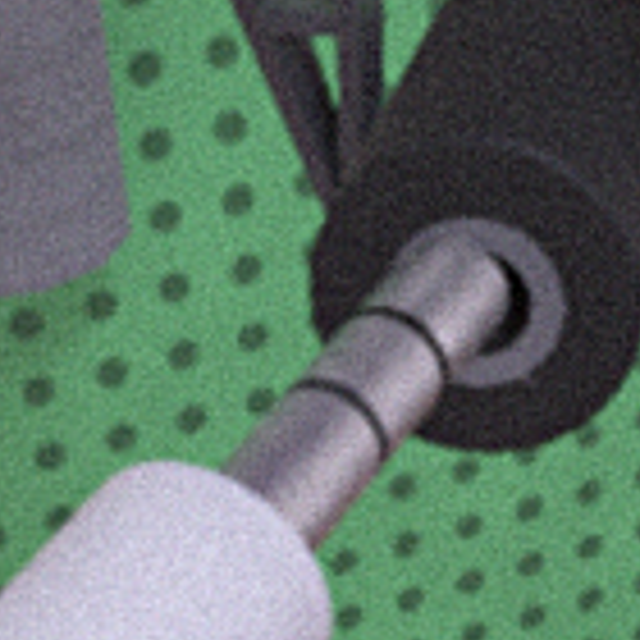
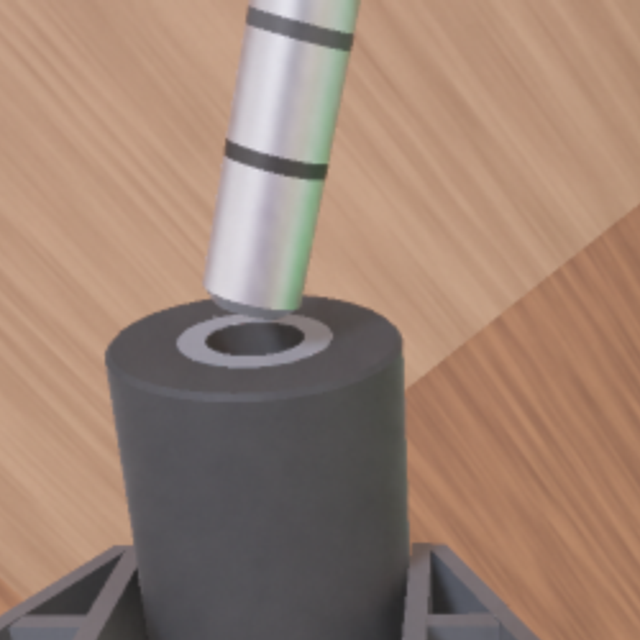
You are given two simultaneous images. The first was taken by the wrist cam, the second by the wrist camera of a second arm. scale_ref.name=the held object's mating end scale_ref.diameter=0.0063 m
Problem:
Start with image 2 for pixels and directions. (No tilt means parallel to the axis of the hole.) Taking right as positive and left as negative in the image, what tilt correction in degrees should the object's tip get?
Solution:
15°

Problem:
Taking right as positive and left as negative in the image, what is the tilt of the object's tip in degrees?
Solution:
-15°

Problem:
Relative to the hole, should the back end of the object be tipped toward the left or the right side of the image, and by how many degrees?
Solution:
Toward the left side, 15 degrees

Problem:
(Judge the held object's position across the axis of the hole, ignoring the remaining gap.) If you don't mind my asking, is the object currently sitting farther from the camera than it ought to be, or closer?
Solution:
closer

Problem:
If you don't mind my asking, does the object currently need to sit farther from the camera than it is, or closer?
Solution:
farther

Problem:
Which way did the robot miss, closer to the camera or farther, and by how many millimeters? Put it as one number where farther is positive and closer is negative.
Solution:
-3 mm

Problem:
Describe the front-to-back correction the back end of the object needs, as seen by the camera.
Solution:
Leaning toward the camera
